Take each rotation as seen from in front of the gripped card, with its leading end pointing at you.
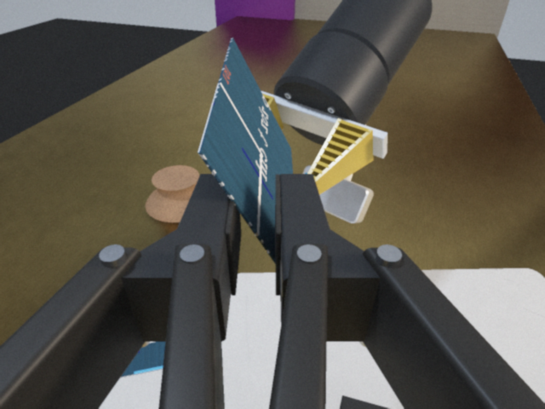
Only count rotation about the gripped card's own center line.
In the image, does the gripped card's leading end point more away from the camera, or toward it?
Away
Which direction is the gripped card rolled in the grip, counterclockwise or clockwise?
Clockwise
